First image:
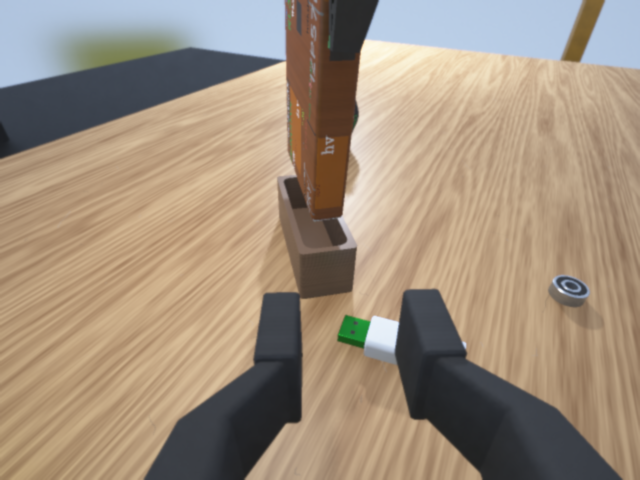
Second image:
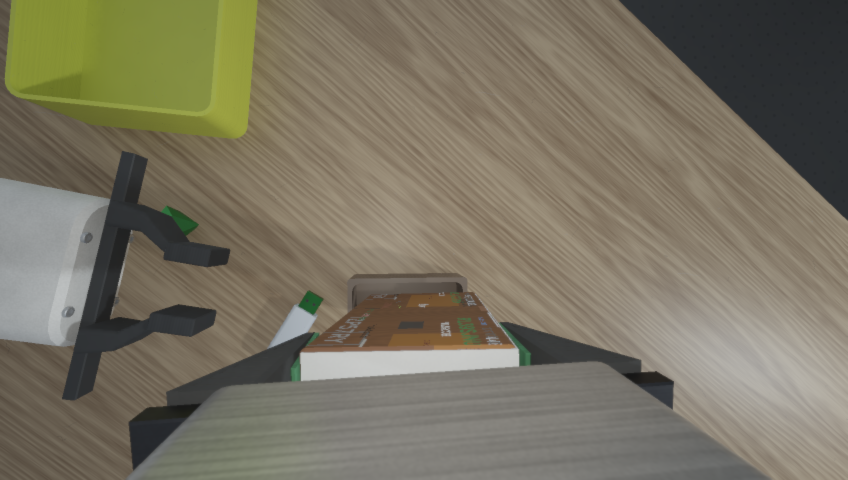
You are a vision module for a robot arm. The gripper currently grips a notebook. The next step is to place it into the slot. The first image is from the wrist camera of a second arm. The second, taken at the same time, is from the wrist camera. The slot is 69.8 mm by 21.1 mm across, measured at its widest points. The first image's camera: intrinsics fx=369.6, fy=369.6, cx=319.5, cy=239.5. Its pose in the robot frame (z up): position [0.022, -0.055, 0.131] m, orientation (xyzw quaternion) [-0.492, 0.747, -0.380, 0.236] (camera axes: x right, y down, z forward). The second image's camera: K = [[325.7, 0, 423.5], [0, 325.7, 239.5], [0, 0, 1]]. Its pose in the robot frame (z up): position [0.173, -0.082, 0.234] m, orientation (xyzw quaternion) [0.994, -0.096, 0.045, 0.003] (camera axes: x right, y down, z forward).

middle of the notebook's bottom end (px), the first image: (312, 181)
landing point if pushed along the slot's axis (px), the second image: (420, 302)
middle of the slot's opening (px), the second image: (408, 299)
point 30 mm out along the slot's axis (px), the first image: (312, 153)

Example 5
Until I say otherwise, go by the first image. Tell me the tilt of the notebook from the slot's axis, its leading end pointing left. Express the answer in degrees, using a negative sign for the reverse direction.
1.2
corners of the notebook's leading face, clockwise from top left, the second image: (369, 295), (474, 293), (475, 315), (370, 317)
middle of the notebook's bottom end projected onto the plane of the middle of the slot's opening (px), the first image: (312, 199)
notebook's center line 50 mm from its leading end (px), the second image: (417, 327)
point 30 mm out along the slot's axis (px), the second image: (410, 309)

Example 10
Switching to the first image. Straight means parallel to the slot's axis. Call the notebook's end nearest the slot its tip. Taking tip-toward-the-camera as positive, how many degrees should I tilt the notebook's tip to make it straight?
7.2 degrees

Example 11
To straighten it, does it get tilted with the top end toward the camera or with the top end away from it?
Top away
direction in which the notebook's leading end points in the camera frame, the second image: [0.04, 0.01, 1.00]
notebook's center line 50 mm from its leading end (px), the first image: (315, 86)

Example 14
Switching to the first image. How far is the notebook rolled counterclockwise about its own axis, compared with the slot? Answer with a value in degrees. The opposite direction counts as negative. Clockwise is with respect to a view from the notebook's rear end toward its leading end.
1.5
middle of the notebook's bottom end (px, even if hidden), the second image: (422, 305)
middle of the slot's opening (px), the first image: (311, 206)

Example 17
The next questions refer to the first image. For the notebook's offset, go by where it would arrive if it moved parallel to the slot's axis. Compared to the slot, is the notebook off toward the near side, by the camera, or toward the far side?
Toward the far side, 8.0 mm.

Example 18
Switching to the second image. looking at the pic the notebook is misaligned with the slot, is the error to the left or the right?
to the right
